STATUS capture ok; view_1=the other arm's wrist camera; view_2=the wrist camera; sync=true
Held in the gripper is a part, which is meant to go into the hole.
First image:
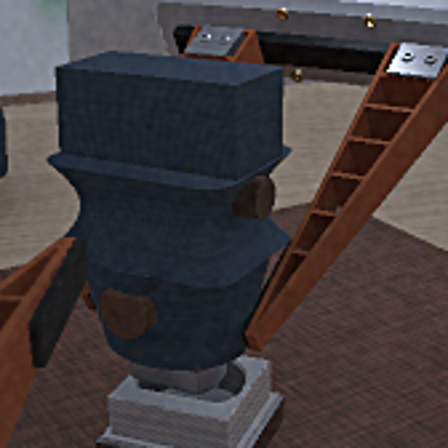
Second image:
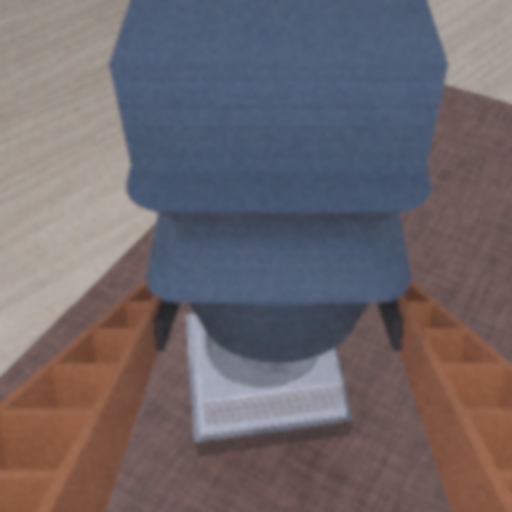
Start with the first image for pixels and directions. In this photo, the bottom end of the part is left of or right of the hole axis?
Left

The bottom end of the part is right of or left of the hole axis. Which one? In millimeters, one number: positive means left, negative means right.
4

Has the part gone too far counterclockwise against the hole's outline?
No

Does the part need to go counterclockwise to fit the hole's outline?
Yes

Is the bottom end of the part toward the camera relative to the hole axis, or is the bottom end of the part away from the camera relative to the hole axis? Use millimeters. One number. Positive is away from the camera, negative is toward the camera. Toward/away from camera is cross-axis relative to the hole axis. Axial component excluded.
2

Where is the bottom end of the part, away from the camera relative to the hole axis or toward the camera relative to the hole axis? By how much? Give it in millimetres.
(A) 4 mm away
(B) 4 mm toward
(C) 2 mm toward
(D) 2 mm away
D

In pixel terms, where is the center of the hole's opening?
[191, 377]

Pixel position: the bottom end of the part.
[177, 375]

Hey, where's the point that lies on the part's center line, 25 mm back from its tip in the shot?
[174, 299]

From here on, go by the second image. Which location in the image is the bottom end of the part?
[278, 333]

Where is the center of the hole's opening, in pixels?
[263, 335]

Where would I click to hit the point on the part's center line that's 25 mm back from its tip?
[278, 274]

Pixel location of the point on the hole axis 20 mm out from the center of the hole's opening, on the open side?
[262, 290]

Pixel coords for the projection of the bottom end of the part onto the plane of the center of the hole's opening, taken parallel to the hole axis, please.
[278, 333]

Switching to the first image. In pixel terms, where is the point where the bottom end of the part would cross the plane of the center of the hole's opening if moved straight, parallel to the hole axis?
[177, 375]

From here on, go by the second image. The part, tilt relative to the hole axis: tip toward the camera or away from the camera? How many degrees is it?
0.0°
